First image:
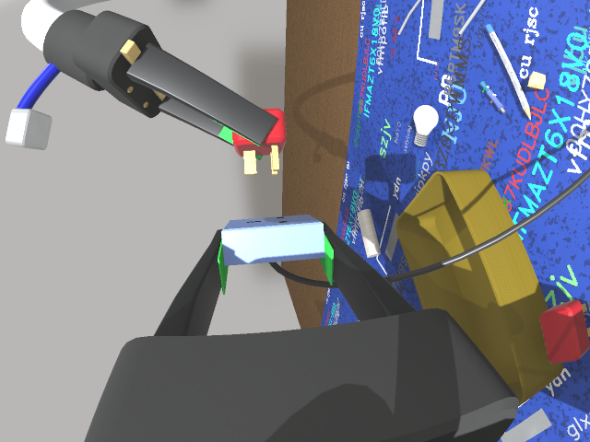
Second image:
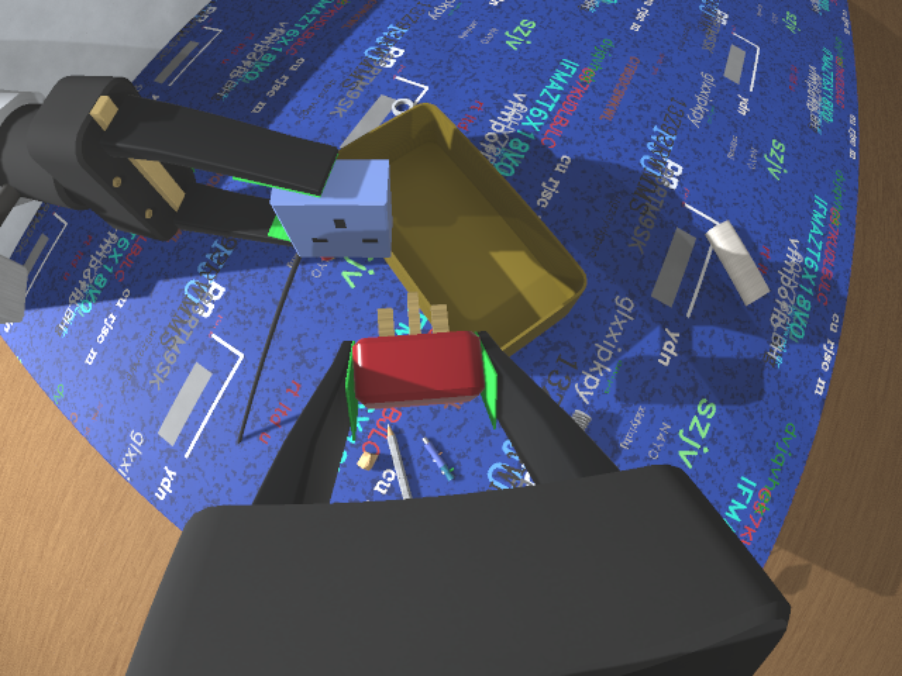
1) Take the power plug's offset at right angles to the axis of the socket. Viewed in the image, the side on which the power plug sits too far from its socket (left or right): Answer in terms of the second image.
Right
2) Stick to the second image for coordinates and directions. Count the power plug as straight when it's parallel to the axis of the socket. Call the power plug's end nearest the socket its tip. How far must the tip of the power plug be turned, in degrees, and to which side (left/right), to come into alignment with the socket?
5.5 degrees, right
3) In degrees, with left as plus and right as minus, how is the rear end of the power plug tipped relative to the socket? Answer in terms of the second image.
-5.5°
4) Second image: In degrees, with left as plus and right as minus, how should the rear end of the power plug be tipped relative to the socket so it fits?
+5.5°
